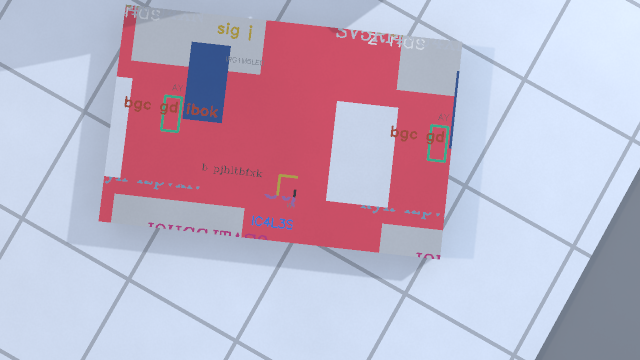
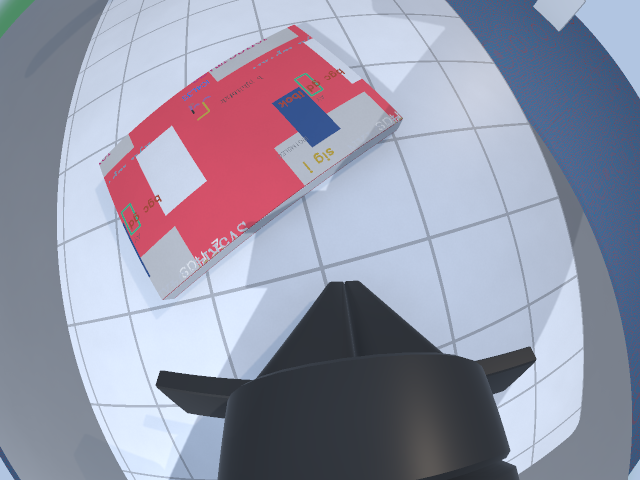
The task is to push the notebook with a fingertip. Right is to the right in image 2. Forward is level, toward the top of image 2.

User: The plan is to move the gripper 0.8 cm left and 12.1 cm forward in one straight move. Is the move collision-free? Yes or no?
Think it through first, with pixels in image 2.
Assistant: Path of the gripper's tip: [343, 284] to [322, 53]
Height above the table: 0.7 cm to 0.6 cm
After 4.5 cm, a finger hits the notebook at [321, 175].
Answer: No

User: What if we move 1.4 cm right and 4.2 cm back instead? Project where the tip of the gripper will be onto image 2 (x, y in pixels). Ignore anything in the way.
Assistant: [376, 381]

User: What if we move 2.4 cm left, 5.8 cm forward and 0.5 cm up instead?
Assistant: [285, 145]

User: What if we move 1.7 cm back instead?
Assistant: [343, 325]

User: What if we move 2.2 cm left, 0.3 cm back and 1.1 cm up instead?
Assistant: [284, 292]
